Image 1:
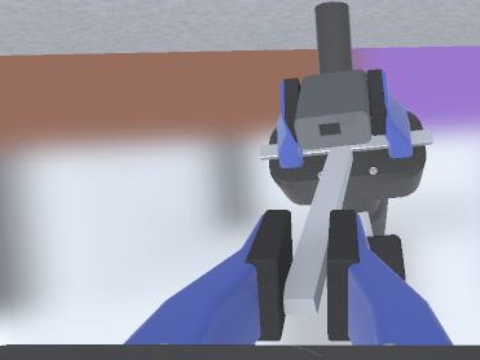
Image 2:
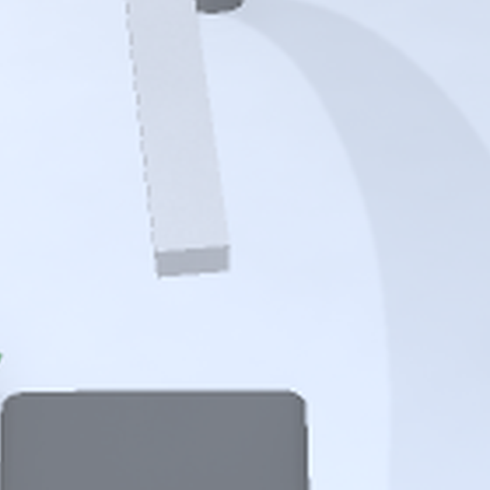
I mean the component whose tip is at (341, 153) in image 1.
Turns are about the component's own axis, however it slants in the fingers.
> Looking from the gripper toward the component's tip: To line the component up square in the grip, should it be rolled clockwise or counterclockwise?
clockwise
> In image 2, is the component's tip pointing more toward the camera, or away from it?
toward
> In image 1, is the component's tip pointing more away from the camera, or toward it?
away
